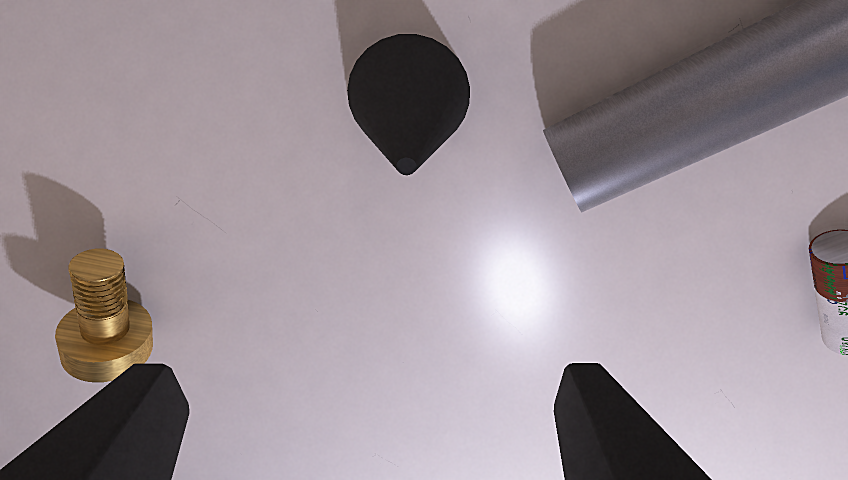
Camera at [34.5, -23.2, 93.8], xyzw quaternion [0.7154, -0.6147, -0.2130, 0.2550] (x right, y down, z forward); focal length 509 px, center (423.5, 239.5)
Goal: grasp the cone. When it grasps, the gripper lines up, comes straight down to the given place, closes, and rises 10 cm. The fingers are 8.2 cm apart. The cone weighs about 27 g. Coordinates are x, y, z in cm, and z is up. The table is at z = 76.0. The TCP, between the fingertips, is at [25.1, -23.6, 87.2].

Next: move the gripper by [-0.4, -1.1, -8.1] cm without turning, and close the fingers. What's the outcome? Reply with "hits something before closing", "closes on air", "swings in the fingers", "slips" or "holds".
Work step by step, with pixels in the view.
Open fingertips: [299, 197] and [535, 197]
Their height above the table: 3.1 cm
Way in: clear.
Between the pads: nothing. They close 0.5 cm to the side of it.
Answer: closes on air
